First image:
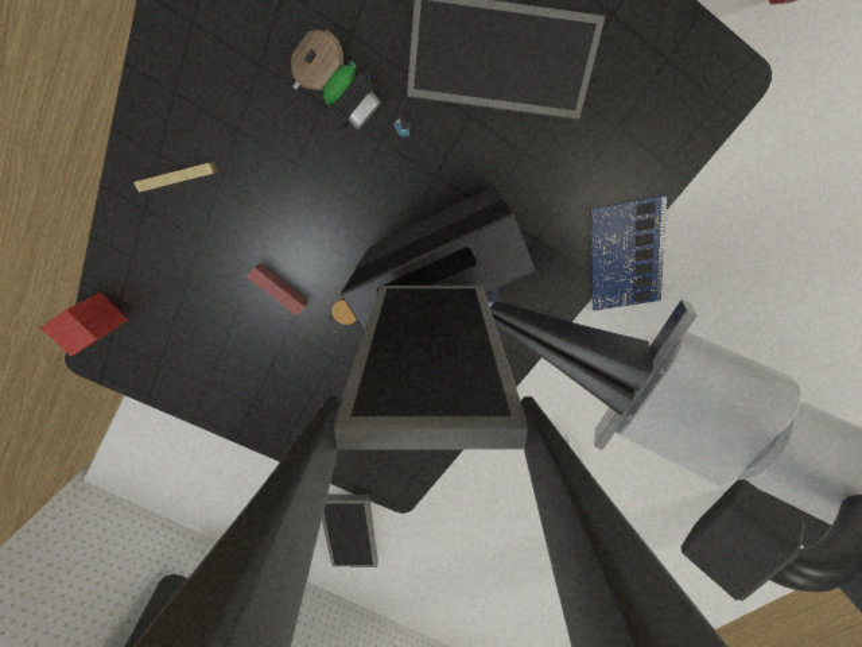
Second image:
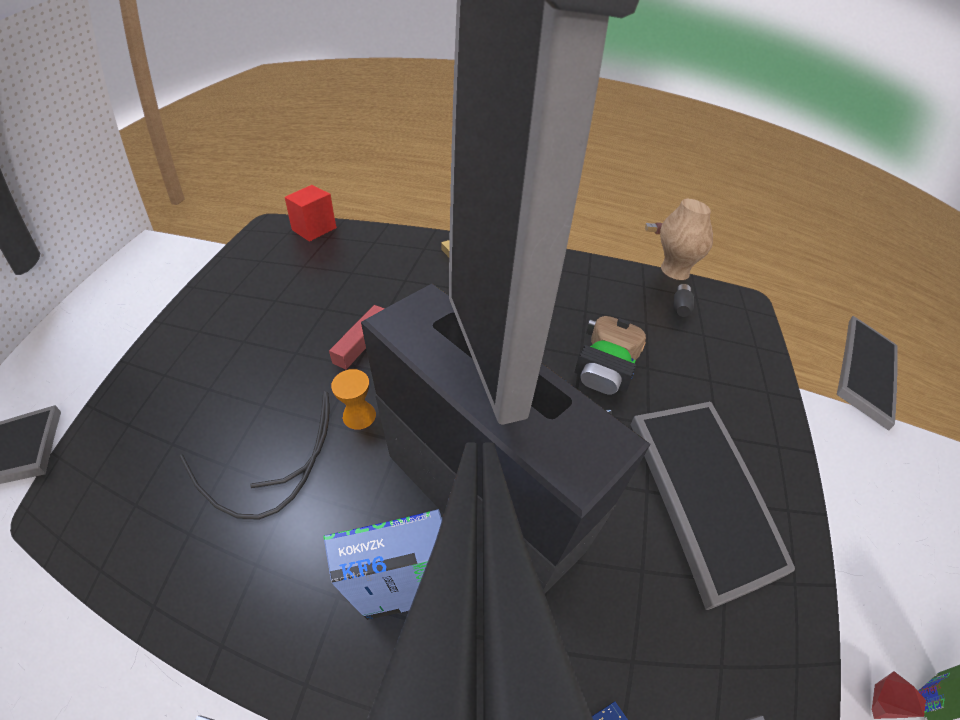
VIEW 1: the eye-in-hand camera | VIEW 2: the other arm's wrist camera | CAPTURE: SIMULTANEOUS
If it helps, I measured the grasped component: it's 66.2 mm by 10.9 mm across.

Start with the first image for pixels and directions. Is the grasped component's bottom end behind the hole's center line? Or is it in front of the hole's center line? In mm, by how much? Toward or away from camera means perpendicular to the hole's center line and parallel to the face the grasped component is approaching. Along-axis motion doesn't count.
6.9 mm behind
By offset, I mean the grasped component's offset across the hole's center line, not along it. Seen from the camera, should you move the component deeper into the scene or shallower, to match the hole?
Shallower
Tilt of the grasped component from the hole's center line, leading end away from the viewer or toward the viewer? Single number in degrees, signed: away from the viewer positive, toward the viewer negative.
1
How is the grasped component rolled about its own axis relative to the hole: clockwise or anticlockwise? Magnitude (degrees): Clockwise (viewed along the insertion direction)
26° clockwise
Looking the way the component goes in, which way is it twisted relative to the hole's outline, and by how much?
Clockwise, 26°
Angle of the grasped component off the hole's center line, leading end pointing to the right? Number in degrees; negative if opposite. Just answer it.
-2
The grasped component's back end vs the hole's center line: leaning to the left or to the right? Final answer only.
right
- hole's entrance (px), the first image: [425, 276]
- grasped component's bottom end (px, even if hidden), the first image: [431, 293]
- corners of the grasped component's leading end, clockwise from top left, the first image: [380, 287], [481, 287], [480, 299], [381, 299]
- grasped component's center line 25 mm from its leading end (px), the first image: [431, 308]
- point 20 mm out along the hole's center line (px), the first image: [423, 287]
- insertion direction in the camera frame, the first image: [0.04, -0.44, 0.90]
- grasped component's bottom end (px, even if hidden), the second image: [484, 351]
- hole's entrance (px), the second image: [497, 360]
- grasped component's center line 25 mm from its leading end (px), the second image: [488, 301]
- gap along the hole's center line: 11.0 mm
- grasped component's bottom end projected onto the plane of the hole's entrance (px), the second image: [483, 371]
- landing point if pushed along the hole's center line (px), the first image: [431, 287]
